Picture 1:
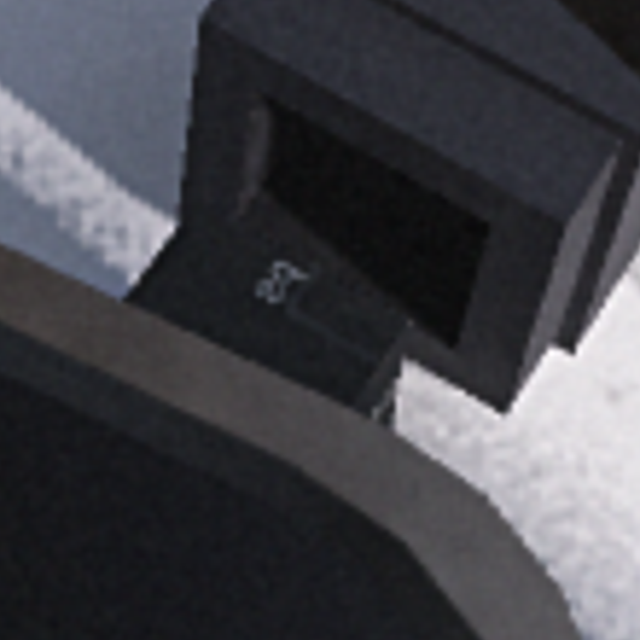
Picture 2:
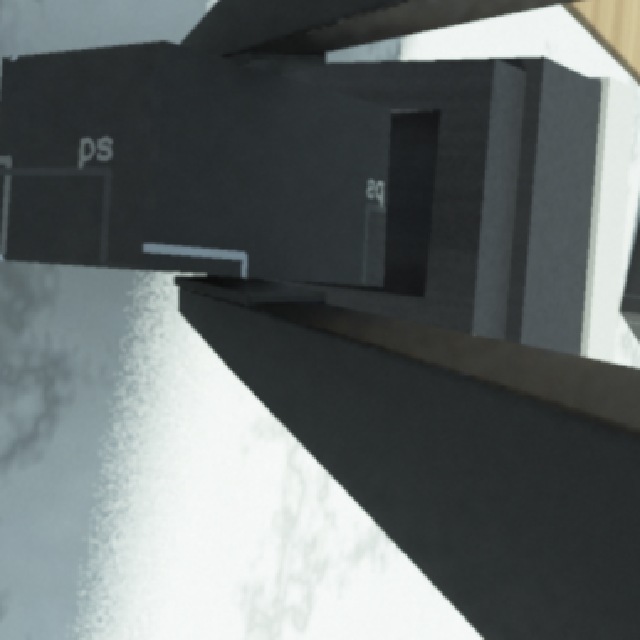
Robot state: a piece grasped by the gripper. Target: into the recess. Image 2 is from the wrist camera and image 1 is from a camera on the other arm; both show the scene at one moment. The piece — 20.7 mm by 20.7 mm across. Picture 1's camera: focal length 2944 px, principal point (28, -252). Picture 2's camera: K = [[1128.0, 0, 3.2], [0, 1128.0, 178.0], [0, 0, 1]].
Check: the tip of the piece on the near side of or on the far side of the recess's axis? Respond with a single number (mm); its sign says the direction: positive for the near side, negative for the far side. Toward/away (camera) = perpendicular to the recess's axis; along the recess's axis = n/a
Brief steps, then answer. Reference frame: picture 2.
Picture 2: tip at (309, 196), recess at (345, 197)
Picture 1: tip at (298, 315), recess at (357, 222)
Let g be the gap along the axis, d the offset away from picture 2's camera, and s the offset downward in picture 2
s ≈ 0.6 mm
In picture 2 it looks 4.2 mm out along the axis: 0.48 g + 0.88 d = 4.2
In picture 1 it looks 9.5 mm out along the axis: 0.88 g + 0.47 d - 0.05 s = 9.5
Solving: g = 11.7 mm, d = -1.6 mm
So: 1.6
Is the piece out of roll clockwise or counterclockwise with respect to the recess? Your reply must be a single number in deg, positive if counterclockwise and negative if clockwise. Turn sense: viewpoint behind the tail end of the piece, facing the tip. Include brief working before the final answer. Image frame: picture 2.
Across its tip, its midline runs from (305, 276) to (313, 117)
Matched to the recess, that would run from (302, 275) to (316, 117)
So it's rolled about 3° counterclockwise
So: 3
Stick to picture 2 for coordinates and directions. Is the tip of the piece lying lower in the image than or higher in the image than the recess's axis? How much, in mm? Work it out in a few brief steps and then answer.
Tip at (309, 196), recess at (345, 197)
Gap along the axis ≈ 11.5 mm
Pushed straight in, it lands at (354, 203)
Its miss has a component of 4.4 px toward the bottom of the picture
Scale that way ≈ 7.66 px/mm
Offset = 4.4 / 7.66 = 0.6 mm
So: Lower, 0.6 mm
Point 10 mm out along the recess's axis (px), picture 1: (299, 305)
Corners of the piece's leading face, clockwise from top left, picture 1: (205, 201), (405, 315), (388, 425), (200, 314)
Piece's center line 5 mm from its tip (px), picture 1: (268, 358)
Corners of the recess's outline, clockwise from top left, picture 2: (275, 108), (441, 108), (424, 298), (260, 277)
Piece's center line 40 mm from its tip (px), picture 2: (100, 161)
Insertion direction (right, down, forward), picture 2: [0.70, 0.10, 0.70]
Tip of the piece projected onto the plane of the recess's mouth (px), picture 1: (365, 219)
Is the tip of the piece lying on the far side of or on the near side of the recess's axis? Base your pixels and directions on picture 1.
Near side
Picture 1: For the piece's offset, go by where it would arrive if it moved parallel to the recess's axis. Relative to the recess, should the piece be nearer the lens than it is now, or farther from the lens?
Farther
